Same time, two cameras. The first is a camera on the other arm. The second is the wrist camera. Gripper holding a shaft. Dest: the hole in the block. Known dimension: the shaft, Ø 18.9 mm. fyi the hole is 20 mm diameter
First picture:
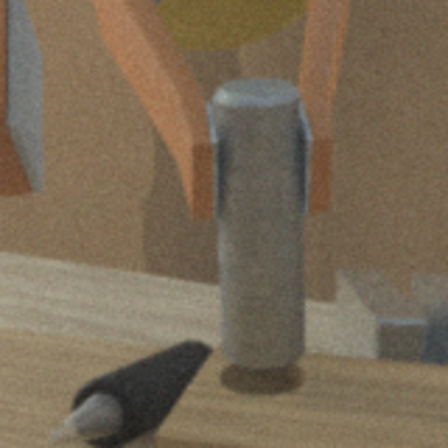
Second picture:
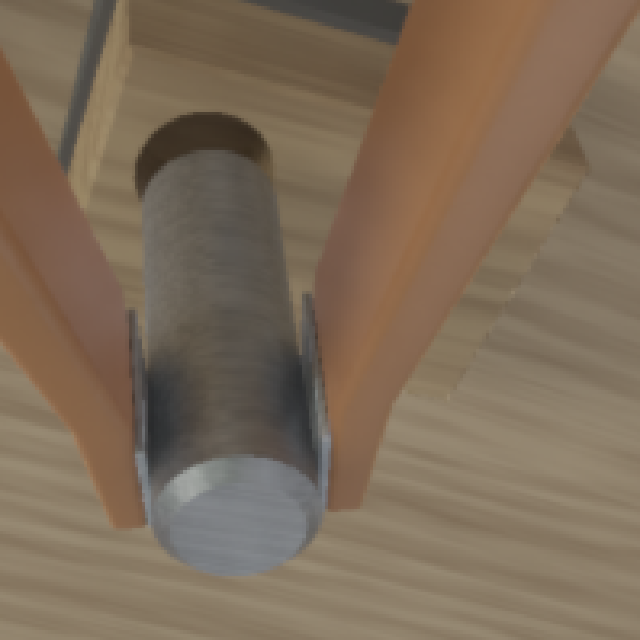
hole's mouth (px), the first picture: (263, 376)
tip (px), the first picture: (264, 358)
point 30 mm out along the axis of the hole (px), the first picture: (259, 255)
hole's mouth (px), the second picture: (204, 175)
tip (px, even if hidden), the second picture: (208, 202)
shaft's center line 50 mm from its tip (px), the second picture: (230, 445)
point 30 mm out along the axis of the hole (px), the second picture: (215, 306)
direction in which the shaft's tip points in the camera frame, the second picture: [-0.03, -0.75, 0.66]
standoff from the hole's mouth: 5.1 mm
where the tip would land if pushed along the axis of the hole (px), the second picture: (206, 181)
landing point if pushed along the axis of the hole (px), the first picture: (264, 378)
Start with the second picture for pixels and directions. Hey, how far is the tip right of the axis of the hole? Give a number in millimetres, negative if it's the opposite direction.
+0.2
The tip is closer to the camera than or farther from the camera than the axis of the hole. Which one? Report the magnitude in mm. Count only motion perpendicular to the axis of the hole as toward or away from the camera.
farther, 1.1 mm
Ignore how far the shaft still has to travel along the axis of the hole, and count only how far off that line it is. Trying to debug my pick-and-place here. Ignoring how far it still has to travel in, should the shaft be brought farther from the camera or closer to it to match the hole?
Closer
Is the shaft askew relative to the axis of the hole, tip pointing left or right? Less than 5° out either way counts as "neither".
neither
